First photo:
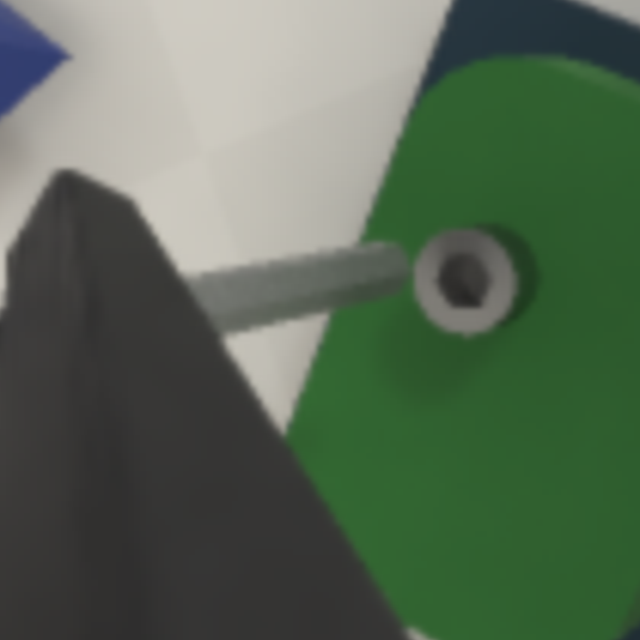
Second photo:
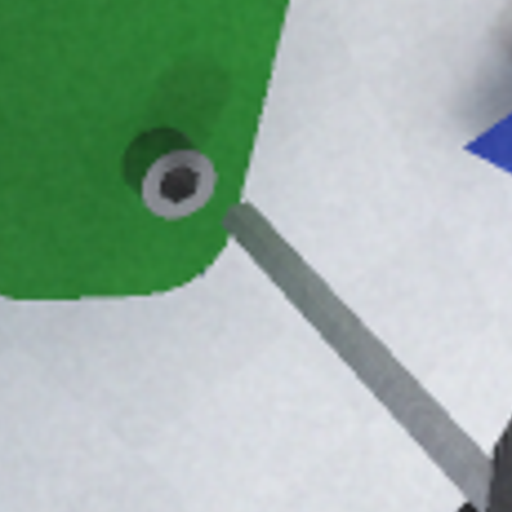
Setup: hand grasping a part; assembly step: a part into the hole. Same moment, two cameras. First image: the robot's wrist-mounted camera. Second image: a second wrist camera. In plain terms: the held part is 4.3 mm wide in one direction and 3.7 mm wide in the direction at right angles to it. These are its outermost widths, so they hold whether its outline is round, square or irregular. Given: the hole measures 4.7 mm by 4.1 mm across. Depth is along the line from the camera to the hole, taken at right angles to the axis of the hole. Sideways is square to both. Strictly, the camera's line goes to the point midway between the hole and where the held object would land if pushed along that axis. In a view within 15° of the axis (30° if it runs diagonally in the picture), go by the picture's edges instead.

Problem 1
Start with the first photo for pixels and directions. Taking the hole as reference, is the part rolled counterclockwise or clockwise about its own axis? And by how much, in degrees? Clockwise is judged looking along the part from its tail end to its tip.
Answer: clockwise, 12°

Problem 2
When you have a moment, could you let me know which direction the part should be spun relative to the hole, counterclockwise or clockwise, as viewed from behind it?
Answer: Counterclockwise

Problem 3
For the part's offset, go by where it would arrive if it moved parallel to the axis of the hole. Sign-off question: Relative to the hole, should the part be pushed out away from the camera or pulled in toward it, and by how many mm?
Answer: In toward the camera, 2.8 mm

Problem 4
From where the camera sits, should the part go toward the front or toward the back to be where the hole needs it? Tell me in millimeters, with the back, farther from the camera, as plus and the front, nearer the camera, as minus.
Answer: -2.8 mm

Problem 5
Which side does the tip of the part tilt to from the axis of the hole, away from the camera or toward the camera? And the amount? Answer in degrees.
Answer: 0°

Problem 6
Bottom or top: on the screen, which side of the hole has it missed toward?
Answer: top

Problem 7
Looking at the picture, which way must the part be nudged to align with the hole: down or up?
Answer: Down
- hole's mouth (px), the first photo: (463, 281)
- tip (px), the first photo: (387, 268)
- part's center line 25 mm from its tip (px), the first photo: (227, 301)
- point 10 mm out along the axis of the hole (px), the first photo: (411, 293)
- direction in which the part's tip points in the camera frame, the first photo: [0.52, -0.04, 0.85]
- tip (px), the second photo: (239, 217)
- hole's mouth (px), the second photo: (179, 184)
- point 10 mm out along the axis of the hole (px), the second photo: (222, 233)
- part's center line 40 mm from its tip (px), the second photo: (452, 449)
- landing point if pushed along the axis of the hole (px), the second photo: (210, 185)
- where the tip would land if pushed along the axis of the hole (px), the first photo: (423, 260)

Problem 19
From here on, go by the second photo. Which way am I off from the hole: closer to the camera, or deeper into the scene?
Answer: Deeper into the scene.

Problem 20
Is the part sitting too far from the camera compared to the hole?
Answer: Yes
